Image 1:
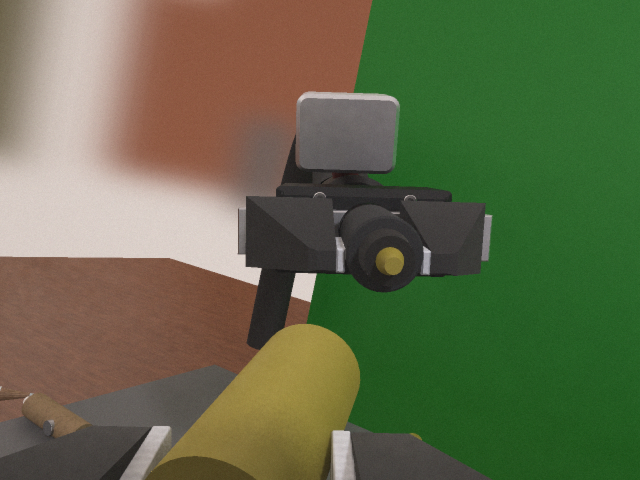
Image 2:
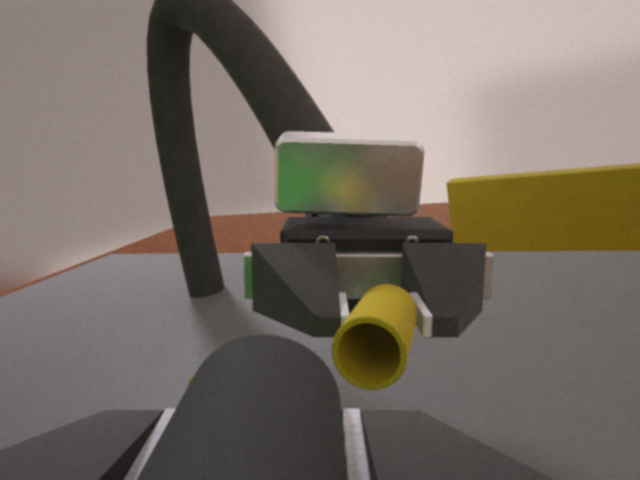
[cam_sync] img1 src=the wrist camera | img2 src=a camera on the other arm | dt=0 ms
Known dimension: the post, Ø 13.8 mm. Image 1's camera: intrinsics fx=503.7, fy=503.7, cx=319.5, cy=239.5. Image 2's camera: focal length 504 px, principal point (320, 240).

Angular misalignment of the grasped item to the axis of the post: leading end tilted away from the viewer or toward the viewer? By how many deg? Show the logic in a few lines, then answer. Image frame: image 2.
Leading end at (368, 353)
30 mm back along its center line: (384, 319)
If it were straight, that would be at (358, 312)
The difference has a component of 7.2 px away from the viewer
At about 3.33 px/mm, that's 7.2 / 3.33 = 2.2 mm
Its tail end leans asin(2.2 / 30) = 4° that way, so its leading end points toward the viewer
Answer: 4 deg toward

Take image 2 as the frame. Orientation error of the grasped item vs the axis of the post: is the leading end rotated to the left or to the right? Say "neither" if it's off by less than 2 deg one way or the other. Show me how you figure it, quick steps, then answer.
Leading end at (368, 353)
30 mm back along its center line: (384, 319)
If it were straight, that would be at (358, 312)
The difference has a component of 25.4 px to the right
At about 3.48 px/mm, that's 25.4 / 3.48 = 7.3 mm
Its tail end leans asin(7.3 / 30) = 14° that way, so its leading end points to the left
Answer: Left

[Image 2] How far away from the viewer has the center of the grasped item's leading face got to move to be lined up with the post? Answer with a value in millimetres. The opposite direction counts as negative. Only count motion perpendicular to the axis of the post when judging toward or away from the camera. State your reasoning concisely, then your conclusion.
Image 2: leading end at (368, 353), post at (274, 359)
Image 1: leading end at (309, 372), post at (393, 266)
Let g be the gap along the axis, d the offset away from image 2's camera, and s the offset to the right in image 2
s ≈ 17.9 mm
In image 2 it looks 5.3 mm out along the axis: 0.41 g - 0.88 d + 0.24 s = 5.3
In image 1 it looks 5.8 mm out along the axis: 0.24 g + 0.72 d - 0.65 s = 5.8
Solving: g = 31.7 mm, d = 13.6 mm
Answer: -13.6

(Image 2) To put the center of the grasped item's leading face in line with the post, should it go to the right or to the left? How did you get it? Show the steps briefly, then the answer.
Leading end at (368, 353), post at (274, 359)
Gap along the axis ≈ 31.9 mm
Pushed straight on, it lands at (386, 430)
Its miss has a component of 108.4 px to the right
Scale that way ≈ 6.06 px/mm
Offset = 108.4 / 6.06 = 17.9 mm
Answer: Left
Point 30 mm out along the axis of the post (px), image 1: (419, 300)
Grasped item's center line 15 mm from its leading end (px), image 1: (281, 418)
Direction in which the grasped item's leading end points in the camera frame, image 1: [0.24, -0.19, 0.95]
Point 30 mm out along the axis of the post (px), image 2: (286, 303)
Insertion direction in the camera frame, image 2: [0.00, 0.18, -0.98]
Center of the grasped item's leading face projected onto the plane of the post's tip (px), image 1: (311, 317)

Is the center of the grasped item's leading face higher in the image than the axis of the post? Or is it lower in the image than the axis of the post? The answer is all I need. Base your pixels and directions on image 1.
Lower

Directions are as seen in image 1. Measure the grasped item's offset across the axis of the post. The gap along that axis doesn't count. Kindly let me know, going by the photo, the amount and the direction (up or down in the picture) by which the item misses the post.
Down, 12.1 mm
